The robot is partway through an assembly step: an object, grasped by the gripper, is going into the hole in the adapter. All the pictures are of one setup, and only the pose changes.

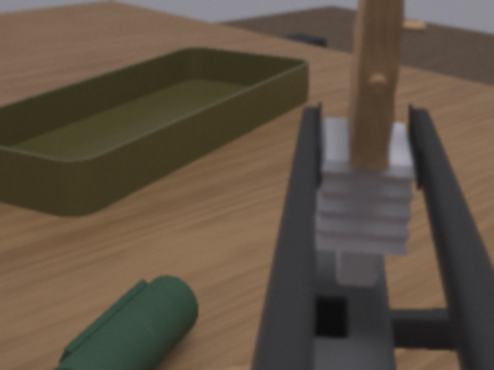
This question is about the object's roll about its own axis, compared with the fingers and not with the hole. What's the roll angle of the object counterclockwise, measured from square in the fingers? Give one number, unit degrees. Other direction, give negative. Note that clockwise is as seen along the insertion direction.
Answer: 0

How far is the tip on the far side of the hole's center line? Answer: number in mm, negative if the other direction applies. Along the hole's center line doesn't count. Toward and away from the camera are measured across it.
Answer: 1.6

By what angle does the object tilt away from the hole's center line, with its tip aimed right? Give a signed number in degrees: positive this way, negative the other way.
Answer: -2

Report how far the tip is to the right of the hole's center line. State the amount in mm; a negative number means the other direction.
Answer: 4.2

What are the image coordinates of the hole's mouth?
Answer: (326, 316)

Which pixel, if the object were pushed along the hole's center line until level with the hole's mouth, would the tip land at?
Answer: (353, 311)

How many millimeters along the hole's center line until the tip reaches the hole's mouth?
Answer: 7.4 mm

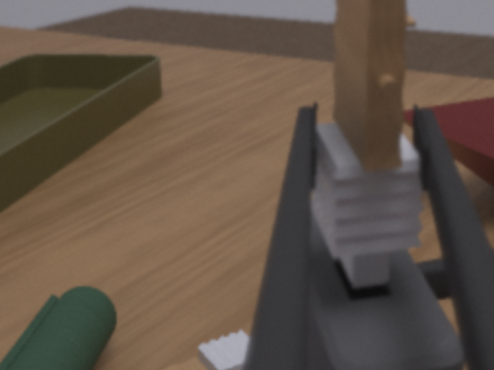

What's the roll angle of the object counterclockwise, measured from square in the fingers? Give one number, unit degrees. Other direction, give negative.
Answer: 14

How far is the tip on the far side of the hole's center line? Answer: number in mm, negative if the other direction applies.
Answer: 0.0

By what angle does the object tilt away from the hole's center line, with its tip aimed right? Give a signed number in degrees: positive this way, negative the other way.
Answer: 0

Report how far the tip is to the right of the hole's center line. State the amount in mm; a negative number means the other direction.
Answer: 0.0

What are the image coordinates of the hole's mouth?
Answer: (362, 278)

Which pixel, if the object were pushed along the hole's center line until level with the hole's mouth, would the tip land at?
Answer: (362, 278)

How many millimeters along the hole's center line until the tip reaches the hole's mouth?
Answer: 1.5 mm

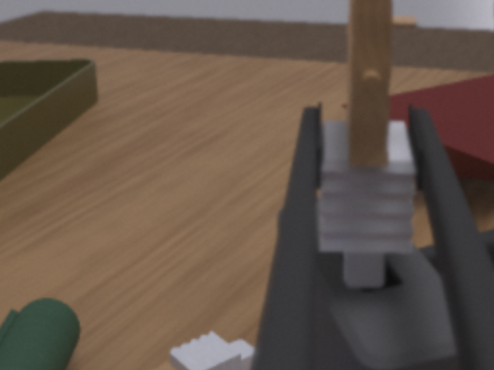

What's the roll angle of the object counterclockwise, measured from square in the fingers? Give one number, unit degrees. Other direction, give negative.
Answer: 0

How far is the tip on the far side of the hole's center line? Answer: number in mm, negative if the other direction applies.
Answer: -1.3

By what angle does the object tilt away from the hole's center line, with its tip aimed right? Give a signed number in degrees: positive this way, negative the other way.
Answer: 0

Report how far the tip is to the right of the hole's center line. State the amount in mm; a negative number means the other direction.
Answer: -1.3

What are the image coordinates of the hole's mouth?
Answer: (371, 269)

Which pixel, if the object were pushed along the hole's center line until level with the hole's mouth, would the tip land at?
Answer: (363, 274)

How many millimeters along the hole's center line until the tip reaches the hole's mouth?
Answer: 0.3 mm

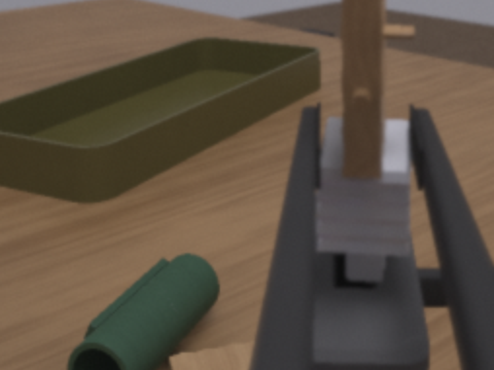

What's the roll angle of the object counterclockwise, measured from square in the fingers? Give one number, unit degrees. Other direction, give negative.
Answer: -6

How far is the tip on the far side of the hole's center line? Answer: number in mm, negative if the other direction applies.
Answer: 0.2

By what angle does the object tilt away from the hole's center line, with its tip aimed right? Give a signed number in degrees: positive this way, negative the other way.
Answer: 1

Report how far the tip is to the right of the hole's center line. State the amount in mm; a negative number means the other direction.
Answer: 1.9

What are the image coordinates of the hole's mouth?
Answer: (354, 268)

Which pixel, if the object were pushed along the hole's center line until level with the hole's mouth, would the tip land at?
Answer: (366, 268)

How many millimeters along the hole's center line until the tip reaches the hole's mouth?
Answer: 0.9 mm
